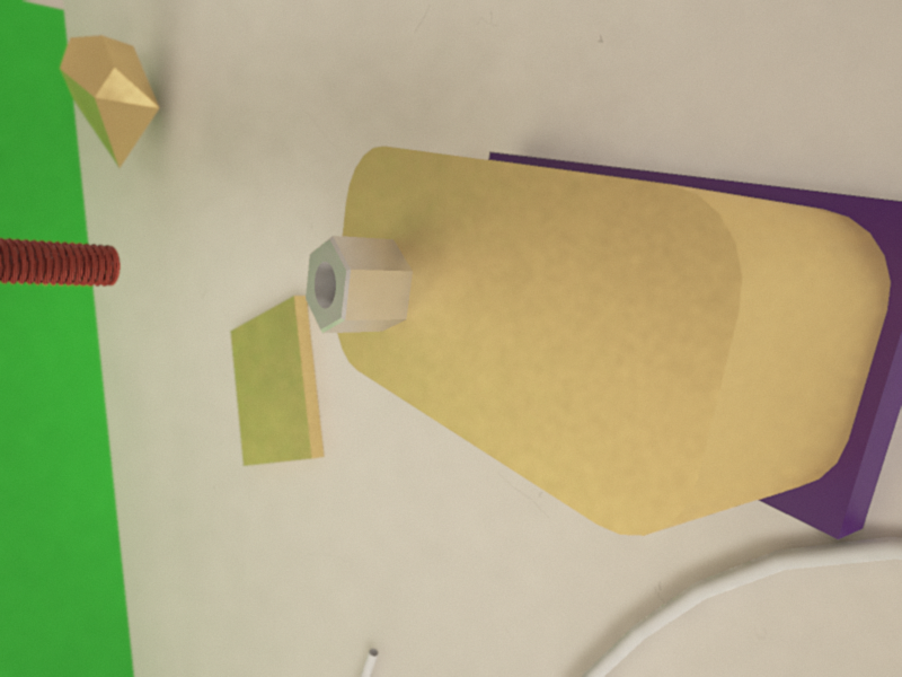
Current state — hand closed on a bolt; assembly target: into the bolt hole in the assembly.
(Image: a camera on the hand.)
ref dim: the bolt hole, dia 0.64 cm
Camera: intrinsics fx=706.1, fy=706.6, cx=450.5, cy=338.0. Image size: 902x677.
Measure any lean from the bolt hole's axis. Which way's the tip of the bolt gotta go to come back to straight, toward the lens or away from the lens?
Toward
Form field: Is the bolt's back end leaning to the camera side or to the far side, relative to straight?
The back end leans 12.8° to the camera side.
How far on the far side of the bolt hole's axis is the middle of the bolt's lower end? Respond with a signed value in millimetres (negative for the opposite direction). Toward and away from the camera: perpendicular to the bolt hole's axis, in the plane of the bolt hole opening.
+4
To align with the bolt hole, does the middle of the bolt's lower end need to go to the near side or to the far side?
near side
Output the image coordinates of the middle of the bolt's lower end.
(111, 265)
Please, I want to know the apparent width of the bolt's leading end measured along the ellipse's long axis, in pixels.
41
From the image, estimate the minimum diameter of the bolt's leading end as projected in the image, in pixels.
19
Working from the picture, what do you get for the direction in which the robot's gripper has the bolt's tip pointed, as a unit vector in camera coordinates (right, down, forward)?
[0.64, -0.03, 0.76]
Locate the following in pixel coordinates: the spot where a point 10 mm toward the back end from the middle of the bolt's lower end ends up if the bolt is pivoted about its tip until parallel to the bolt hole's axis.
(12, 263)
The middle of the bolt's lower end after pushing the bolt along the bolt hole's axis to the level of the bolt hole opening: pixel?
(313, 271)
